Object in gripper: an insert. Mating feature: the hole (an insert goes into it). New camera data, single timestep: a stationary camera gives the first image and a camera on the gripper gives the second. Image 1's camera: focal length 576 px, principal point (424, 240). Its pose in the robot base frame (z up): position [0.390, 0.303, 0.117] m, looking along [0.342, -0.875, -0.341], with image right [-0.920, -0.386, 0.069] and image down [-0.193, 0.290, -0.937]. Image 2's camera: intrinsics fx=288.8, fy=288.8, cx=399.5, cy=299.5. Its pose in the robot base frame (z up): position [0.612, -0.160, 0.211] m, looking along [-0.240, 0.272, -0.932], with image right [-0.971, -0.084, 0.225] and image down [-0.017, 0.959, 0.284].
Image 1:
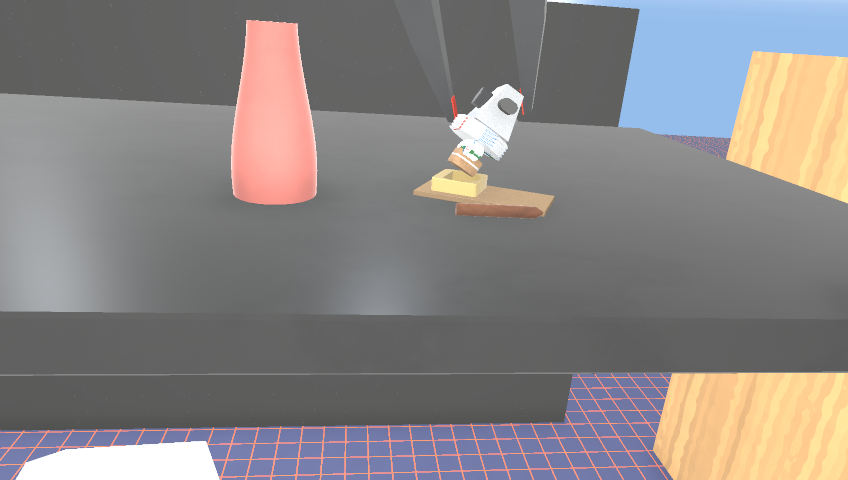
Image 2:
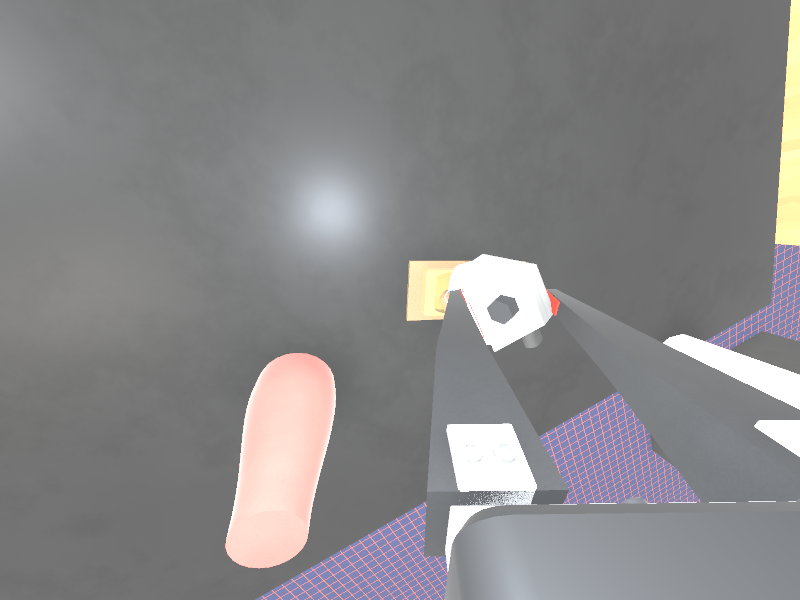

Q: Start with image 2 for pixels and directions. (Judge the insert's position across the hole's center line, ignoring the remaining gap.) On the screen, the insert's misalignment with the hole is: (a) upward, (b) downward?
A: (b) downward

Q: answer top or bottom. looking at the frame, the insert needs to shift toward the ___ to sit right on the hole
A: top

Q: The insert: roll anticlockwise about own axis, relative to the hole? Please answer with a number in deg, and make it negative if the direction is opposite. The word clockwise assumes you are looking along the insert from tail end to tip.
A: 23

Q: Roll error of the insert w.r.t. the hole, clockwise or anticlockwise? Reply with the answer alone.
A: anticlockwise

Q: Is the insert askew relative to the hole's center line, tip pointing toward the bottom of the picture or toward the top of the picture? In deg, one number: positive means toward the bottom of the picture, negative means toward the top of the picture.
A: 21

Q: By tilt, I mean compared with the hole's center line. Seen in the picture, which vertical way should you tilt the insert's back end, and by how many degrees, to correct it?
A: Down, 21°
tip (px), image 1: (457, 166)
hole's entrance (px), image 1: (460, 175)
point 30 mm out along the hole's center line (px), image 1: (464, 136)
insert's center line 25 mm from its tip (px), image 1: (477, 139)
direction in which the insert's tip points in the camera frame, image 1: [-0.57, 0.82, 0.07]
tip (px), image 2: (451, 307)
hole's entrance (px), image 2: (447, 293)
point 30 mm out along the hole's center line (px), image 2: (465, 305)
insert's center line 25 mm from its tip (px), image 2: (478, 303)
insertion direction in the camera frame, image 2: [-0.23, -0.28, 0.93]
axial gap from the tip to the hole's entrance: 8.7 mm
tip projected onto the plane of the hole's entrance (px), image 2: (446, 304)
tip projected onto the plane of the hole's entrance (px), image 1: (456, 178)

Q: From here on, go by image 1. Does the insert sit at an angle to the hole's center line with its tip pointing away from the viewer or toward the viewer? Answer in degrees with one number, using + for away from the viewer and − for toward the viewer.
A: -17

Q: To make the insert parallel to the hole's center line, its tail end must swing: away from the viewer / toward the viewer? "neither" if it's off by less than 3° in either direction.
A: toward
